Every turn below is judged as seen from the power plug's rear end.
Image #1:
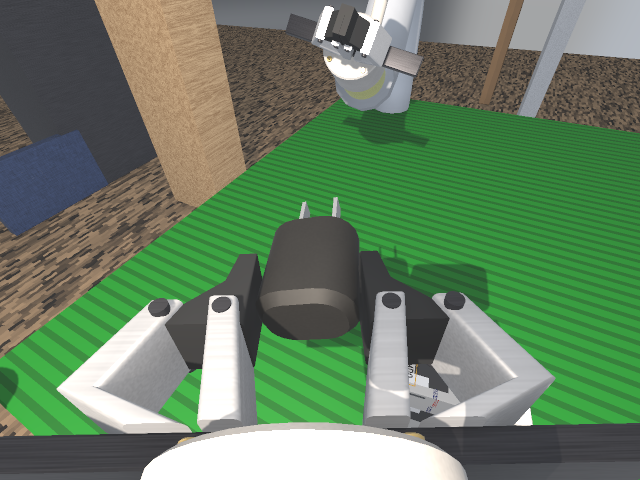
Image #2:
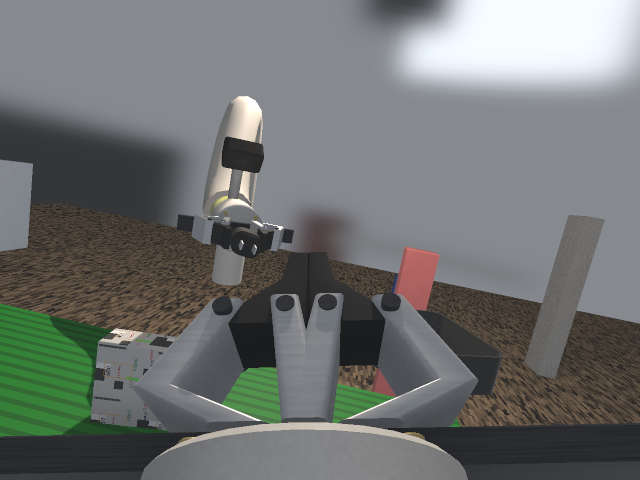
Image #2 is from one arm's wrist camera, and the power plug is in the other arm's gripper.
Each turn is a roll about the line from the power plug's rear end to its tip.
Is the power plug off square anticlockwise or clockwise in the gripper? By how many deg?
13° anticlockwise
